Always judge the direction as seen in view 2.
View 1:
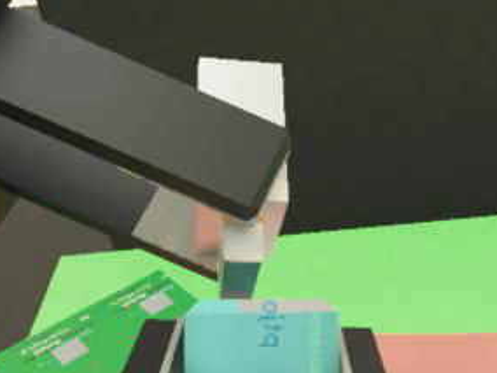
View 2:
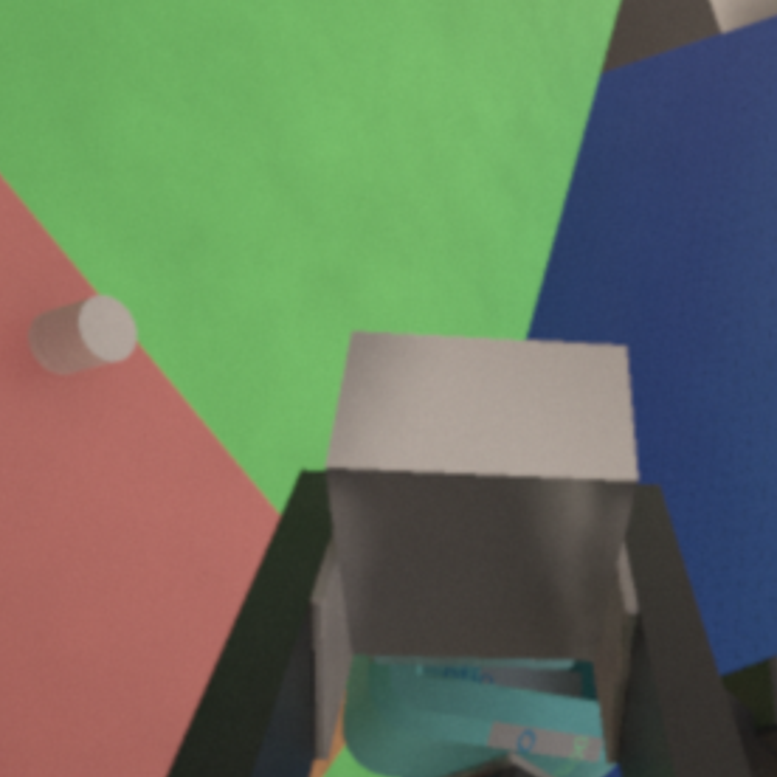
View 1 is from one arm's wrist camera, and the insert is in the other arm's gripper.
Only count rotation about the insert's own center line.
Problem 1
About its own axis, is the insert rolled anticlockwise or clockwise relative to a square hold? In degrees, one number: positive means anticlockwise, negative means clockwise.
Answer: 0
